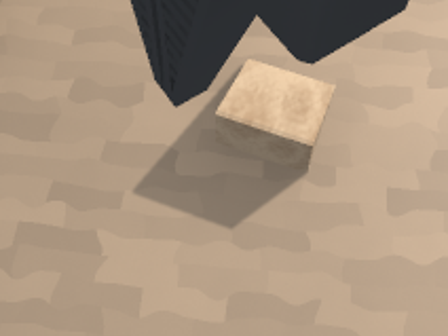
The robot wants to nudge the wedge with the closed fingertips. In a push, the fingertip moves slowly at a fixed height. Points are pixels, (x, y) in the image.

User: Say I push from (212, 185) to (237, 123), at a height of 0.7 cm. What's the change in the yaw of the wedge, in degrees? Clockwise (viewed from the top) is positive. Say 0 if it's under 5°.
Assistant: 34
